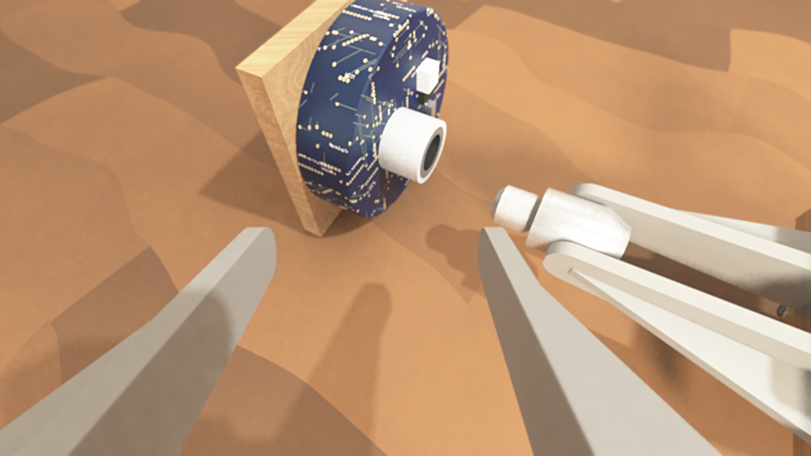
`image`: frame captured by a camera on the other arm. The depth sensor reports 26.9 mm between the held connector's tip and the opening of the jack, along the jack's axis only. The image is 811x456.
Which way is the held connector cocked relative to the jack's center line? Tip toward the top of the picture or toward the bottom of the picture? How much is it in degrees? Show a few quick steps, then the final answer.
Tip at (495, 201)
30 mm back along its center line: (587, 235)
If it were straight, that would be at (585, 237)
The difference has a component of 2.9 px toward the top of the picture
At about 3.23 px/mm, that's 2.9 / 3.23 = 0.9 mm
Its back end leans asin(0.9 / 30) = 2° that way, so its tip points toward the bottom of the picture
Final answer: down, 2 degrees

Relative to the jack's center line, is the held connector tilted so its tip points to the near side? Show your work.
If it were straight, the held connector would be seen about 85° from end-on
It's seen about 82° from end-on
Its back end leans 85 - 82 = 3° to the near side, so its tip points to the far side
Final answer: no
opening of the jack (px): (431, 152)
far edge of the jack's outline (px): (436, 155)
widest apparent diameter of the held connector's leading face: 28 px
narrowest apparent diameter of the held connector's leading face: 4 px
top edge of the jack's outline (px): (439, 134)
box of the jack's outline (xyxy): [423, 134, 440, 170]
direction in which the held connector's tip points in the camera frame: [-0.87, -0.37, 0.32]
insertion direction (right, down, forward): [-0.88, -0.39, 0.26]
